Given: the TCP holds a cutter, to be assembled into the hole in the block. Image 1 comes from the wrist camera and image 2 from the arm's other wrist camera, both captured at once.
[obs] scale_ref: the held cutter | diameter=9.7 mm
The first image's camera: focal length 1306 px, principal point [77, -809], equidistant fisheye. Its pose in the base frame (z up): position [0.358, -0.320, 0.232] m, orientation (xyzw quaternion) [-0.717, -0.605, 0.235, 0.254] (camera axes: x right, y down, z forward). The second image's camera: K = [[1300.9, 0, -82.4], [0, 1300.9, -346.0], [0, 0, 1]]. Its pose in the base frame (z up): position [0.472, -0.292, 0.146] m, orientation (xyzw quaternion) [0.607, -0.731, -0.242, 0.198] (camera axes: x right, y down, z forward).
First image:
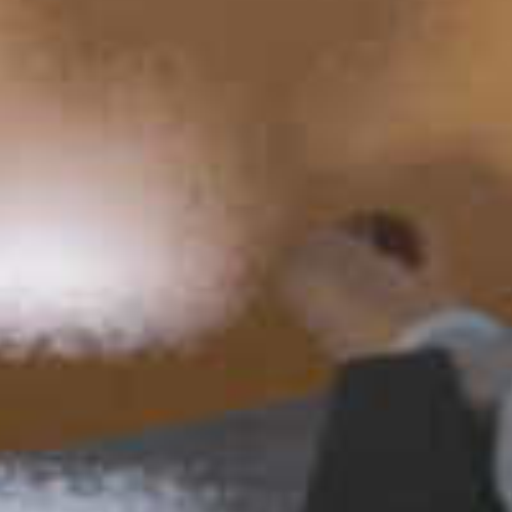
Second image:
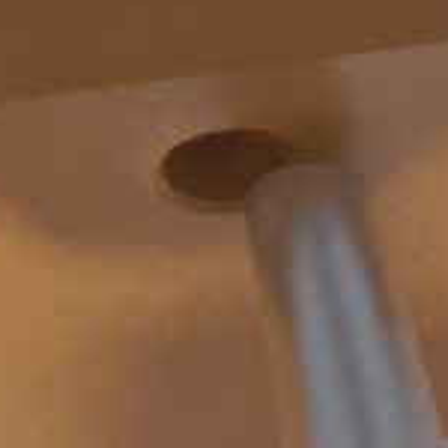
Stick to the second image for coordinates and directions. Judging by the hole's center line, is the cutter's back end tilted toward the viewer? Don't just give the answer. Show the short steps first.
Leading end at [307, 193]
10 mm back along its center line: [336, 323]
If it were straight, that would be at [342, 329]
The difference has a component of 6.6 px toward the viewer
At about 7.16 px/mm, that's 6.6 / 7.16 = 0.9 mm
Its back end leans asin(0.9 / 10) = 5° that way, so its leading end points away from the viewer
Answer: Yes
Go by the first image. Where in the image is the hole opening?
[374, 261]
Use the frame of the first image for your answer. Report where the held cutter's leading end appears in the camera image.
[322, 269]
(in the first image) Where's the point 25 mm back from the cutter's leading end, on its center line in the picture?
[383, 320]
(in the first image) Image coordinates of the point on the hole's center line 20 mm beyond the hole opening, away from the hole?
[415, 282]
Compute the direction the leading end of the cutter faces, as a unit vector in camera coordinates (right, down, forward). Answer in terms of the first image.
[-0.02, 0.58, 0.81]
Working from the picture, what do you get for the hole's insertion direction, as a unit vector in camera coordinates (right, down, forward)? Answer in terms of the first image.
[0.03, 0.65, 0.76]
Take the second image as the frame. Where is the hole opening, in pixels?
[229, 173]
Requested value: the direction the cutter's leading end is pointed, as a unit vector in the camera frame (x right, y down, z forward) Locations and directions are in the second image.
[0.06, -0.53, 0.85]
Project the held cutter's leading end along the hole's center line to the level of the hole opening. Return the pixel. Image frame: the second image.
[301, 171]
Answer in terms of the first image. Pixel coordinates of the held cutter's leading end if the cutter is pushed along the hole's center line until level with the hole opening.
[320, 267]
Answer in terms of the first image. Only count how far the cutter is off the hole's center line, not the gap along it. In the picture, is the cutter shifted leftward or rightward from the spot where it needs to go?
It's shifted leftward.
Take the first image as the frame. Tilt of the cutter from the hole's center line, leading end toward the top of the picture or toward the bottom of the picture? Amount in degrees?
5° up
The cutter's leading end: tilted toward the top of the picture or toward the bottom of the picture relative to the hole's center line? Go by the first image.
Up
